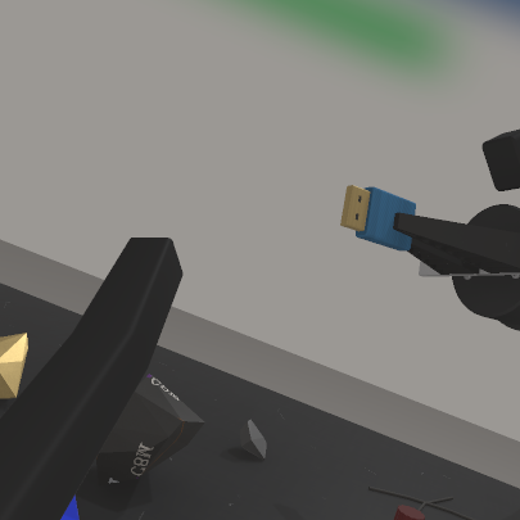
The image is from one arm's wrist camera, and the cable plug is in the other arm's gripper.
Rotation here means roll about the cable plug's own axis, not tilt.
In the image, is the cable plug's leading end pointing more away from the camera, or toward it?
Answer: Toward
